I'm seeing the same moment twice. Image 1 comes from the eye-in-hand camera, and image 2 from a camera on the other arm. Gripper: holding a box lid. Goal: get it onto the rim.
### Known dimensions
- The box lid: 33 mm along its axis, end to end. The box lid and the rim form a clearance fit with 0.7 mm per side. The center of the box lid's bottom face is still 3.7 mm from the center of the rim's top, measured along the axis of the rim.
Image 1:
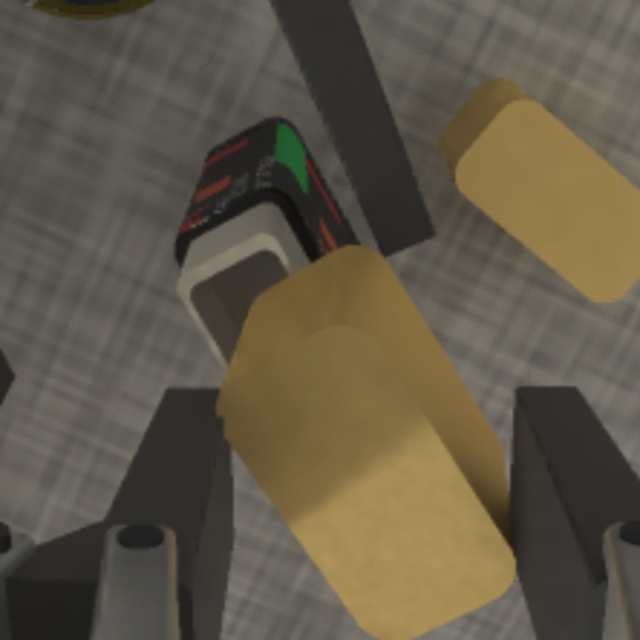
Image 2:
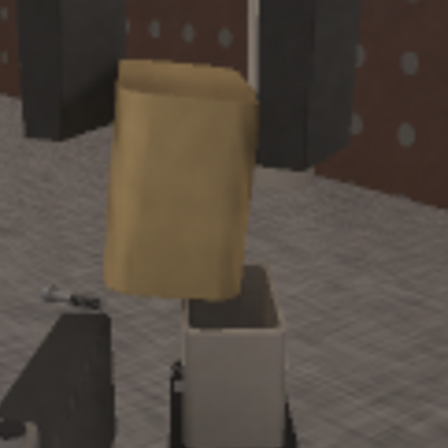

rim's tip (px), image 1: [281, 360]
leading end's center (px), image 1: [378, 389]
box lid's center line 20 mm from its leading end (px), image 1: [373, 448]
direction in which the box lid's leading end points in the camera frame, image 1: [0.07, -0.34, 0.94]
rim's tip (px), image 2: [230, 294]
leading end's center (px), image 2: [166, 257]
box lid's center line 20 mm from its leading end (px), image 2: [177, 150]
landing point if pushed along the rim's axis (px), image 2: [167, 276]
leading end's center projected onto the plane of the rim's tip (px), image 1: [377, 380]

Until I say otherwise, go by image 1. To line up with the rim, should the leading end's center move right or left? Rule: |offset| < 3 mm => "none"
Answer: left

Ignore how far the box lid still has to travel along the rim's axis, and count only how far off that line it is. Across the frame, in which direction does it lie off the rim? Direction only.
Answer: right

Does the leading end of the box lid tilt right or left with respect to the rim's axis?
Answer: right

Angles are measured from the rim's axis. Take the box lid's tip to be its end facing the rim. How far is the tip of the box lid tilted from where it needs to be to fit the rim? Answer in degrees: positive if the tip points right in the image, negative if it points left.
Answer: +5°

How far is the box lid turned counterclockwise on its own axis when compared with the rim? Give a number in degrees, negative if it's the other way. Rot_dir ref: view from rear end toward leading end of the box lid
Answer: 4

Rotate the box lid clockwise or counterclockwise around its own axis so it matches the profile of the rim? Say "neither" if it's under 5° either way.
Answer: neither

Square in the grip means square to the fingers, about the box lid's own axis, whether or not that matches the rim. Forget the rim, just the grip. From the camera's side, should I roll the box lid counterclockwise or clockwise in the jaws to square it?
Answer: clockwise

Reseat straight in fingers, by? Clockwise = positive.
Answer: +32°

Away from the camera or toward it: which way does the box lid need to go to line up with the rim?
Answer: toward

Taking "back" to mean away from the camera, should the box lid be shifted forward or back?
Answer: forward
